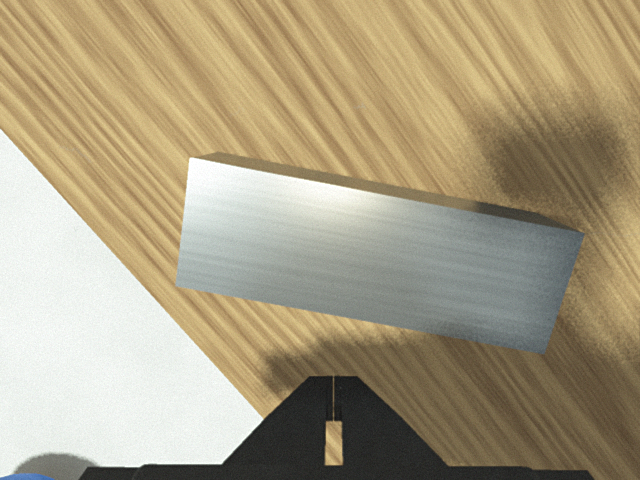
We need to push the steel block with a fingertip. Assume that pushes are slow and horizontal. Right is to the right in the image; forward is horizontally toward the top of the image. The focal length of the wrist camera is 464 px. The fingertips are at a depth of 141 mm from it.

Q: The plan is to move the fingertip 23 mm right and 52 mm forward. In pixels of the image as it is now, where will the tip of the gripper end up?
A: (419, 215)

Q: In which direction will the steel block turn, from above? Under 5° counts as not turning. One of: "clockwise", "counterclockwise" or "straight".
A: counterclockwise
